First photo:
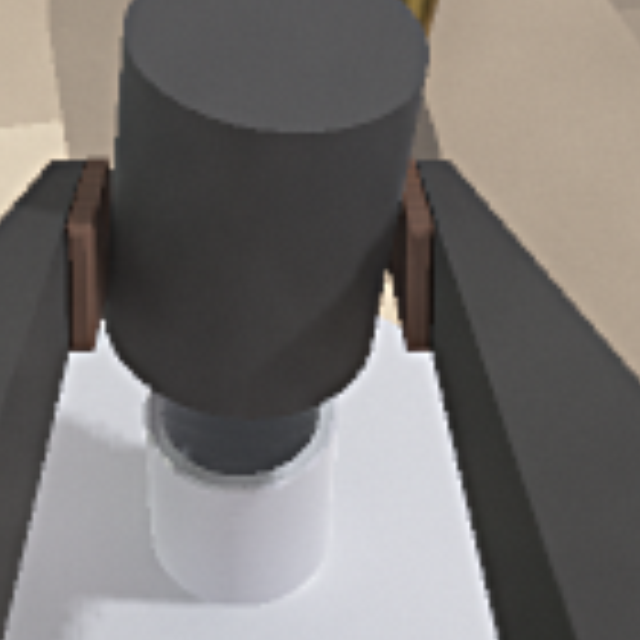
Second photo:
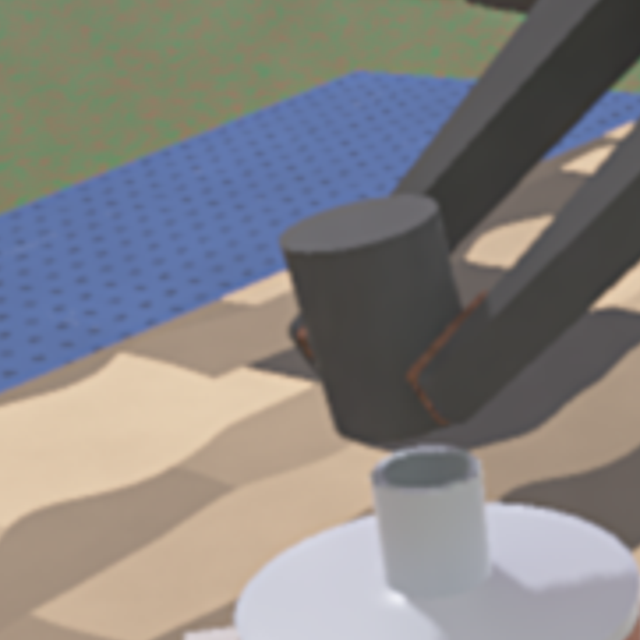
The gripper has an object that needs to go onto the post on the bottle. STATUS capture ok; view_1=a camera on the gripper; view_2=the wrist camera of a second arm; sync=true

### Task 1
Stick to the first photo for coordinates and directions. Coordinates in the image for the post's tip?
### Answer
(240, 409)

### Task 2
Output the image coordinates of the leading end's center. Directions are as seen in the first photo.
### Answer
(239, 318)

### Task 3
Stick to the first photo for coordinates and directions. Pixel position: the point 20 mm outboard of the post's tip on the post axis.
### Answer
(239, 252)

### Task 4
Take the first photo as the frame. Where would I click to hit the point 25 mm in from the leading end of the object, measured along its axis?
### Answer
(271, 77)

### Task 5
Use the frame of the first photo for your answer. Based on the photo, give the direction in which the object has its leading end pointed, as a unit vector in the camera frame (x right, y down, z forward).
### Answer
[-0.10, 0.80, 0.59]

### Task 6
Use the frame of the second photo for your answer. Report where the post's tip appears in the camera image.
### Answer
(425, 468)

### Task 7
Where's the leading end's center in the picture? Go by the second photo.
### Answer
(409, 410)

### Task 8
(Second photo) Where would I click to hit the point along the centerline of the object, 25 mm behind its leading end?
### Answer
(365, 248)

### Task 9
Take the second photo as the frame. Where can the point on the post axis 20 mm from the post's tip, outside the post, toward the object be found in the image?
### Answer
(410, 342)

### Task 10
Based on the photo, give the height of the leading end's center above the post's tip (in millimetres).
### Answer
9.9 mm

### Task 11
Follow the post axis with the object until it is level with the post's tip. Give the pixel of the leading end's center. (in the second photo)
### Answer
(417, 472)

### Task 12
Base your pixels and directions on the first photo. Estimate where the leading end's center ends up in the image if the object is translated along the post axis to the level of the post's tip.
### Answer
(239, 392)

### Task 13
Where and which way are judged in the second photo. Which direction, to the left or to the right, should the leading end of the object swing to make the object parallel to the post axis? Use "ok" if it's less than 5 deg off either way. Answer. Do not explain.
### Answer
left

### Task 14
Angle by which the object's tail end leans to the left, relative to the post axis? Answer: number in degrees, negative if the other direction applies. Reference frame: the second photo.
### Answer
8

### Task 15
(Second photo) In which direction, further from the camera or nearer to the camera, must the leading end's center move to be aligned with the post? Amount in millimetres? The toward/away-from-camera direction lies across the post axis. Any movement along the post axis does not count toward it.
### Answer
further, 1.1 mm

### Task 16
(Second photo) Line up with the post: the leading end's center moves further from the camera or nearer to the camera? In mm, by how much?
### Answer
further, 1.1 mm

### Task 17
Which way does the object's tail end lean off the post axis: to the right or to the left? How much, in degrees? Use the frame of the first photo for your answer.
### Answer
right, 6 deg

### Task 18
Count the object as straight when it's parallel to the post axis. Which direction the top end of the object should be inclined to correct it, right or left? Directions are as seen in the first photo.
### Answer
It should be inclined to the left.

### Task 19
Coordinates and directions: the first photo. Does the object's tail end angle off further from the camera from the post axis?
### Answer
yes

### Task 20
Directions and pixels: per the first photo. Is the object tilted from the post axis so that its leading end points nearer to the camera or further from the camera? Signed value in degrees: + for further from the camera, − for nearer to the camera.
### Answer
-6

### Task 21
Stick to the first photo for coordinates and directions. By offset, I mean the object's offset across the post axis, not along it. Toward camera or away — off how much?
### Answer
1.7 mm away from the camera.

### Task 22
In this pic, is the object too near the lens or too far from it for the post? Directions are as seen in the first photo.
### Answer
Too far
